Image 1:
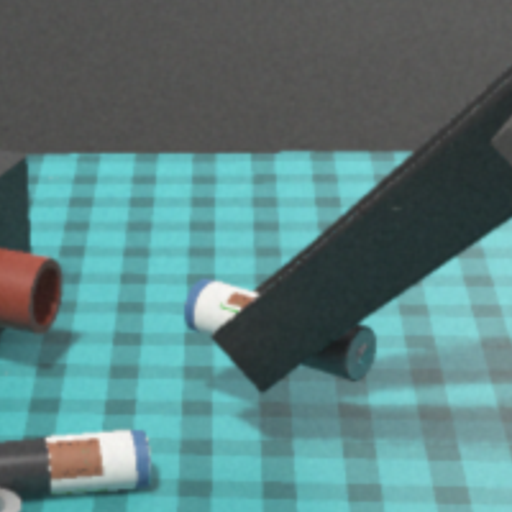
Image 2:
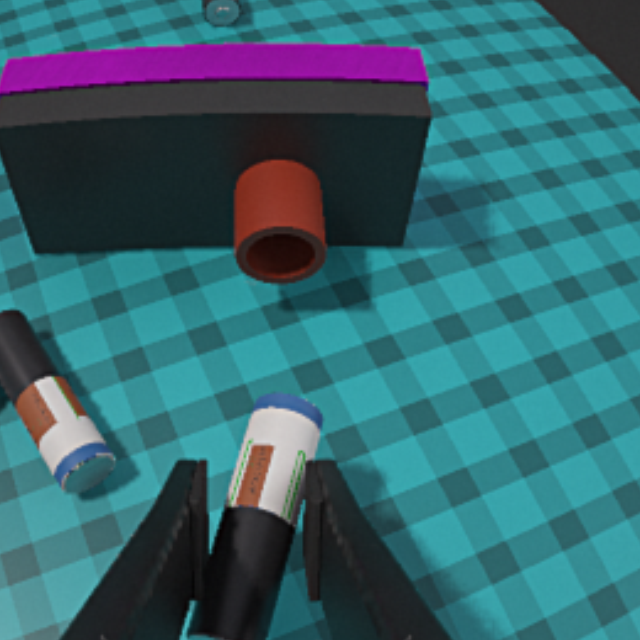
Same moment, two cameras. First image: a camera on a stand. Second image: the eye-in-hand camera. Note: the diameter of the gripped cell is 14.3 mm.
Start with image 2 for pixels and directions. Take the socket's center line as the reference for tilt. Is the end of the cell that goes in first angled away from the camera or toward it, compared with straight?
away
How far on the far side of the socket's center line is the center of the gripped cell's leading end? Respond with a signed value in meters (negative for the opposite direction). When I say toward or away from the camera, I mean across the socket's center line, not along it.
-0.006
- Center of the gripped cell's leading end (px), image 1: (199, 304)
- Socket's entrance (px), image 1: (46, 296)
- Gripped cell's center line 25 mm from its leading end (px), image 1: (277, 328)
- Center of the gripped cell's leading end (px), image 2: (289, 411)
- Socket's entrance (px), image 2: (280, 256)
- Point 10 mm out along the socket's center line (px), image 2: (282, 289)
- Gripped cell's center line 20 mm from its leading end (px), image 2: (265, 499)
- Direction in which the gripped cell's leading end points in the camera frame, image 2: [0.25, -0.87, 0.42]
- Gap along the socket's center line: 0.046 m
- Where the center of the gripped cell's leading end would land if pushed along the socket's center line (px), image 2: (282, 241)
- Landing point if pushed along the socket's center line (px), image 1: (45, 277)
